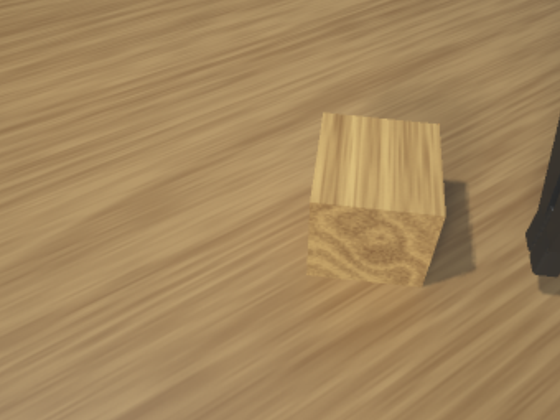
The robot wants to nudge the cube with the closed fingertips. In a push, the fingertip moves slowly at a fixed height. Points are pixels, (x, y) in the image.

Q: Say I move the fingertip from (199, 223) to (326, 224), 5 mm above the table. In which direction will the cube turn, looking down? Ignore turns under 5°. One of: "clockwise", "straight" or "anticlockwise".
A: straight
